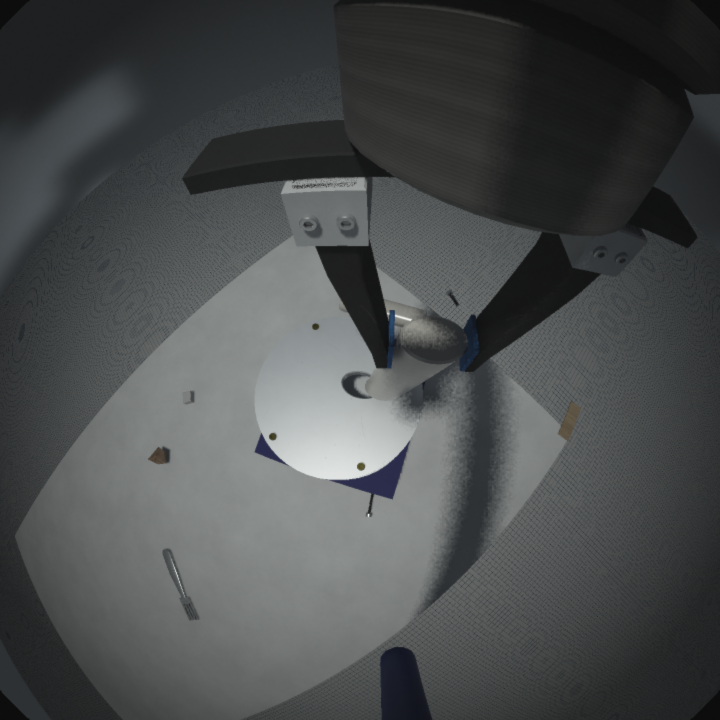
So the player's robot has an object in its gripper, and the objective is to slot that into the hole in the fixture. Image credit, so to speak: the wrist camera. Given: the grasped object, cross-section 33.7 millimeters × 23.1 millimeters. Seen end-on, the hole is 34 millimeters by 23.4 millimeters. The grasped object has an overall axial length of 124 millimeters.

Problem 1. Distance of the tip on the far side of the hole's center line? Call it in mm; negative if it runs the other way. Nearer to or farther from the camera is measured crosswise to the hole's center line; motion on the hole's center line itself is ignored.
-6.8

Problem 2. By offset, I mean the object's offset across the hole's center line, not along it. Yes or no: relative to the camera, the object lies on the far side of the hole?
No
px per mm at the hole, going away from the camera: 1.1
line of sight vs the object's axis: 15 degrees
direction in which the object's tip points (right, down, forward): [-0.11, 0.26, 0.96]

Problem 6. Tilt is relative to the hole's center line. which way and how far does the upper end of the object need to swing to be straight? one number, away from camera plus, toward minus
+7°

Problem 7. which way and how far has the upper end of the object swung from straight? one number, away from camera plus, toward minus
-7°
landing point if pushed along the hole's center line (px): [384, 391]
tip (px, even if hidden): [384, 387]
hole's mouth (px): [360, 384]

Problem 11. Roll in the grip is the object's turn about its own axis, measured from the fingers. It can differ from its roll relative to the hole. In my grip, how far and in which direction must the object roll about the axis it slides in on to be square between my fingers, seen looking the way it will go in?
4° clockwise

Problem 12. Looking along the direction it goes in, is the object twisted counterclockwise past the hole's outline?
Yes.

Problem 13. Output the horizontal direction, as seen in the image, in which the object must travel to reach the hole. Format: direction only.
left

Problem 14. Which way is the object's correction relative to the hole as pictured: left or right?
Left
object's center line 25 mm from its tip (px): [390, 381]
